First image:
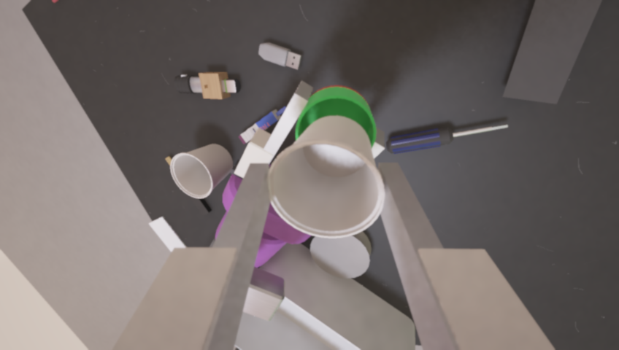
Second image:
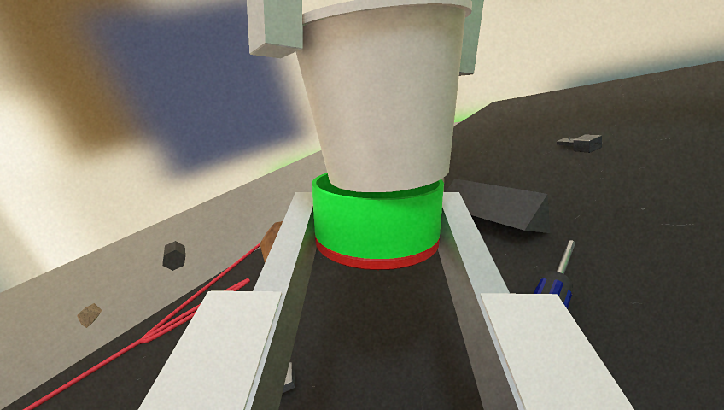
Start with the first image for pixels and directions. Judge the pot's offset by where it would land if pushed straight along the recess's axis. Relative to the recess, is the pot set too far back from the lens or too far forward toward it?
Too far back from the lens, 6.5 mm.

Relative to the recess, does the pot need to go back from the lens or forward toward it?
Forward toward the lens, 6.5 mm.

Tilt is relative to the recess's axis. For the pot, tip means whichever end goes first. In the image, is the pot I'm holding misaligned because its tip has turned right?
Yes

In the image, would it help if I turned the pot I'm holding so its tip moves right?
No

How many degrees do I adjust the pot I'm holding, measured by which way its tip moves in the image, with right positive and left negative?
-7°
